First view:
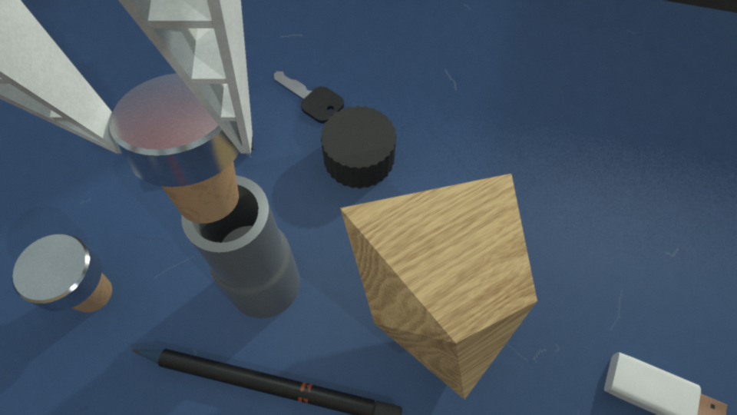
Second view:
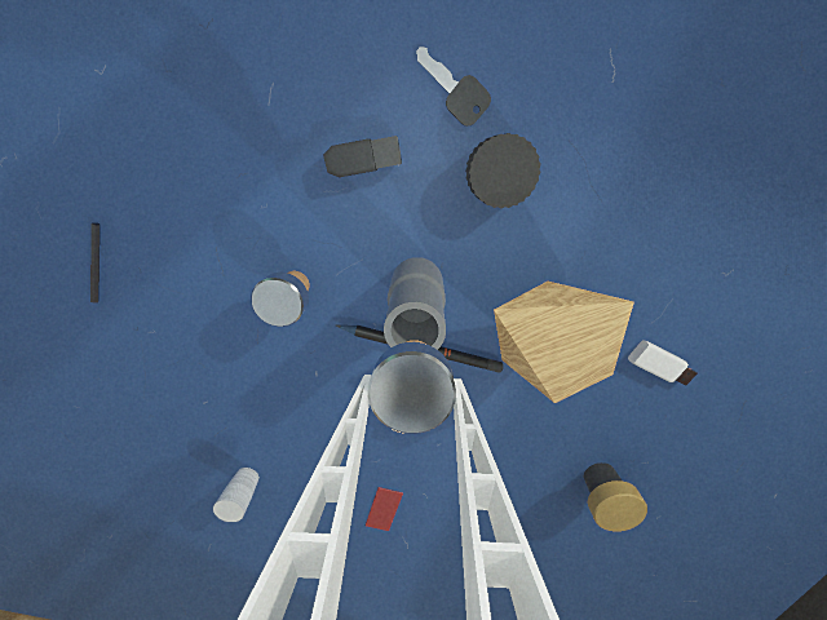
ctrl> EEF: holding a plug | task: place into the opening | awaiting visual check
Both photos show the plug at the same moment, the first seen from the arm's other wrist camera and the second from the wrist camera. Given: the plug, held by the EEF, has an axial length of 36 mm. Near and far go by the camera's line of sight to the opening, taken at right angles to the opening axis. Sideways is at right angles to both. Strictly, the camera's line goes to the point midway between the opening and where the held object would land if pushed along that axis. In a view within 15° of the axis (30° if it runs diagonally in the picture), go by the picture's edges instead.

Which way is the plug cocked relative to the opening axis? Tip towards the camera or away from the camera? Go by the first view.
Towards

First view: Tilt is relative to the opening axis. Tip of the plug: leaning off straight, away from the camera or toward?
Toward
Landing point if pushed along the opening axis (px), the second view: [415, 340]
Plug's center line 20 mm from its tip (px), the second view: [413, 377]
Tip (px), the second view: [414, 360]
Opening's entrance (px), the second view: [414, 330]
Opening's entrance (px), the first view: [225, 212]

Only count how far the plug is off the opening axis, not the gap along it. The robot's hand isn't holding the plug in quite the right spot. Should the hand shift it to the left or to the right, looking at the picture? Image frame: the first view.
It should shift it to the right.

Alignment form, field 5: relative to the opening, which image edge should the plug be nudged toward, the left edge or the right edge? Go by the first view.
Right edge
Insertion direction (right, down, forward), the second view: [0.02, -0.38, 0.92]
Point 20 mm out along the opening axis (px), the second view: [413, 350]

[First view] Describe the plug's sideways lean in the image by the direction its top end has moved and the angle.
Right, 5°

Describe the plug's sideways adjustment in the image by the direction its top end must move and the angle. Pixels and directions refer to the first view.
Left, 5°
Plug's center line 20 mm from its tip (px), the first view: [189, 153]
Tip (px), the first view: [208, 199]
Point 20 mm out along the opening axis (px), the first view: [209, 182]

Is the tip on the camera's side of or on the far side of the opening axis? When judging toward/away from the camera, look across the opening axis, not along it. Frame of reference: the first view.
Camera's side
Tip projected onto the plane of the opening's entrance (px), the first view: [224, 225]

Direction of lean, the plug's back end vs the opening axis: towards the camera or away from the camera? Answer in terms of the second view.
Towards

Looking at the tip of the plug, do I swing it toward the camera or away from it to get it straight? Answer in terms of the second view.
Toward
